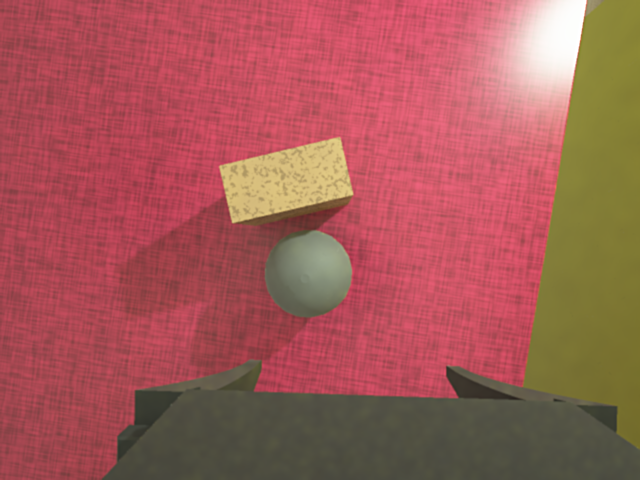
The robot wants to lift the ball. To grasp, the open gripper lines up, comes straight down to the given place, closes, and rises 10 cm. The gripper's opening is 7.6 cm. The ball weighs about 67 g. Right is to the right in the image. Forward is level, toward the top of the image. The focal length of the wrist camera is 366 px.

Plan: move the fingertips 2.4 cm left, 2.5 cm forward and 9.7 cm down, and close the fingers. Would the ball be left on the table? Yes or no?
No

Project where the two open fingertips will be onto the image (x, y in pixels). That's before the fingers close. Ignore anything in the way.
(253, 277) and (365, 280)

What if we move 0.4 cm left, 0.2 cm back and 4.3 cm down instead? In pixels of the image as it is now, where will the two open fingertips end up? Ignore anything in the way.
(269, 339) and (412, 343)

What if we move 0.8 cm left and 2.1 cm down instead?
(254, 348) and (415, 353)

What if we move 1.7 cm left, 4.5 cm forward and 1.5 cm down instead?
(230, 254) and (397, 258)

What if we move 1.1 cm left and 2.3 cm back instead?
(235, 420) and (418, 426)
